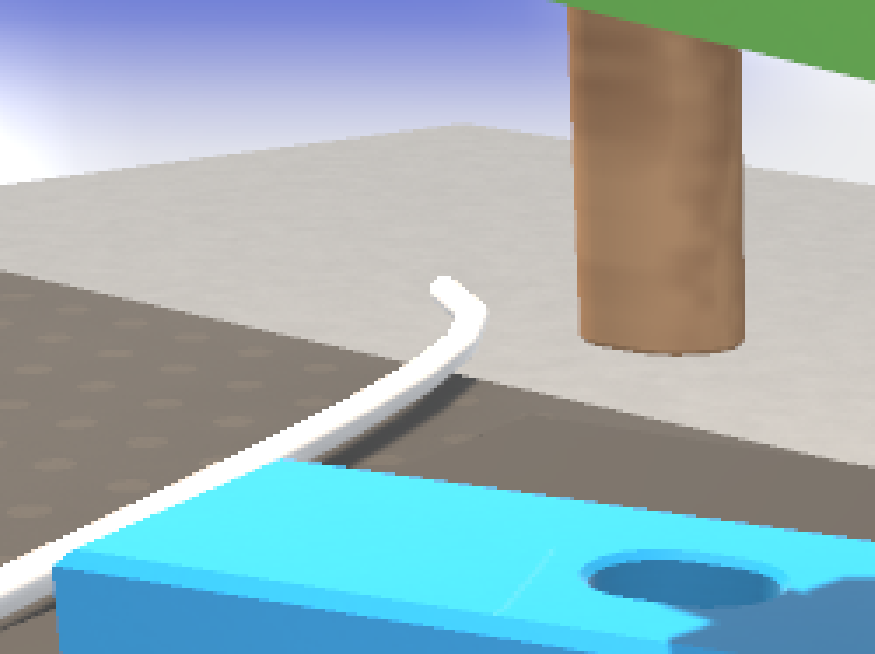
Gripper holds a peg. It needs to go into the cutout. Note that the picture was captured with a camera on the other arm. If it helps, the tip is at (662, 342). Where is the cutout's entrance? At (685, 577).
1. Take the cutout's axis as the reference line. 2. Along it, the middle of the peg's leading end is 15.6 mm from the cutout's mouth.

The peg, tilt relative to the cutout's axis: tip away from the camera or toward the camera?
toward
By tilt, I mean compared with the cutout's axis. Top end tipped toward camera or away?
away
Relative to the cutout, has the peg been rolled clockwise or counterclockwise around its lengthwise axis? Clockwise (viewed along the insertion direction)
clockwise
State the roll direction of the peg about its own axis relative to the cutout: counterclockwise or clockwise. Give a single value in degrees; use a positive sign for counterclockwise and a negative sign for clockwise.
-19
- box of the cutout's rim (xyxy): [588, 551, 781, 604]
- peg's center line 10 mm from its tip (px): (658, 182)
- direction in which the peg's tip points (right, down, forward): [0.00, 0.94, 0.33]
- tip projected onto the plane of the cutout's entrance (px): (662, 574)
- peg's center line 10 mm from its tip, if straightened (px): (662, 183)
